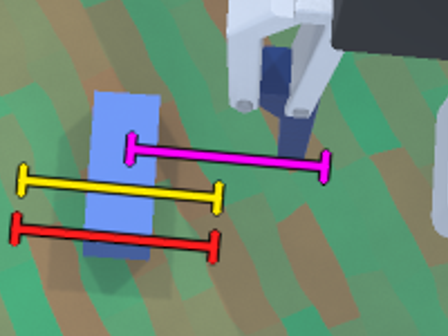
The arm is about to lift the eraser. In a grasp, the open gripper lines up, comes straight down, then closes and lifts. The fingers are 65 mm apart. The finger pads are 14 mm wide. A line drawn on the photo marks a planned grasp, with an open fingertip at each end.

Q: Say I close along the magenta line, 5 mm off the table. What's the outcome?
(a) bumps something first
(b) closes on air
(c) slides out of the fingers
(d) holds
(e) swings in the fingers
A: a
